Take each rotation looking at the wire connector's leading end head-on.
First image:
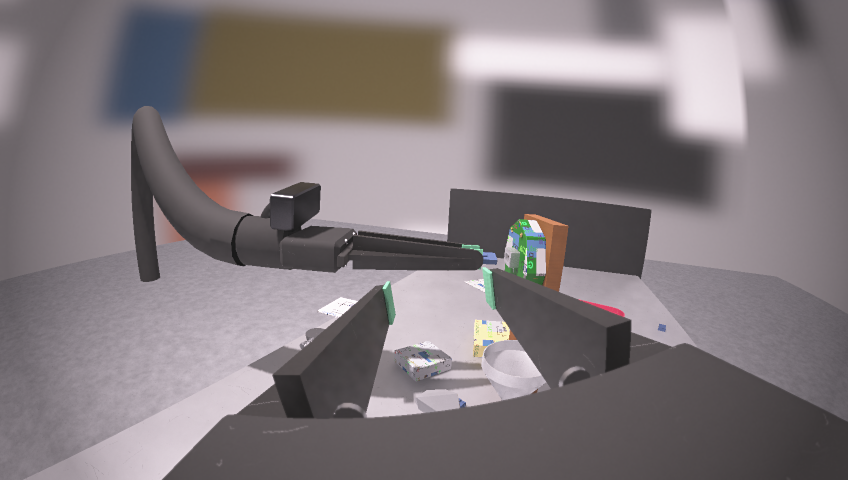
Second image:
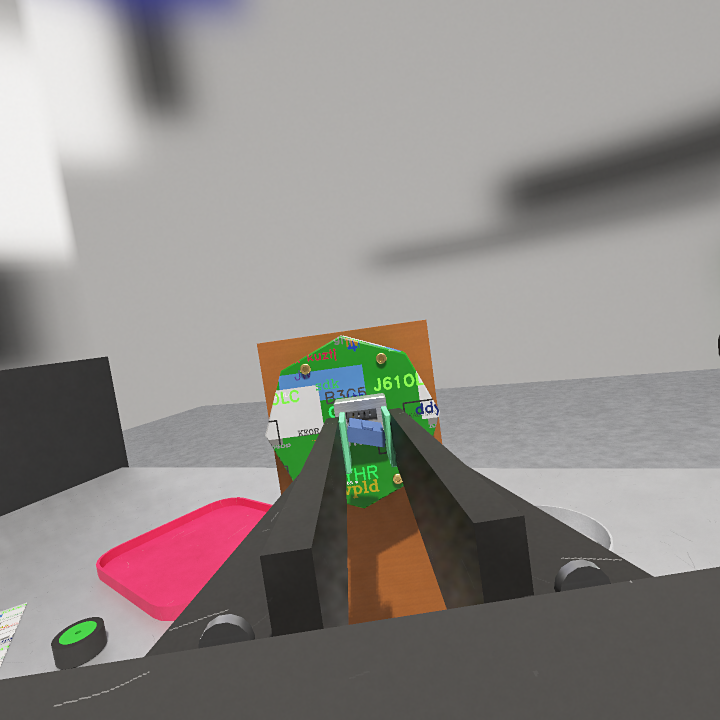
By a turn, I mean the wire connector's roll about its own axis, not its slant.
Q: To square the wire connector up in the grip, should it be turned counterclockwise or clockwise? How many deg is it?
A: 17.5 degrees clockwise
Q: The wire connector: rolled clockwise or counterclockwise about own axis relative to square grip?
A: Counterclockwise
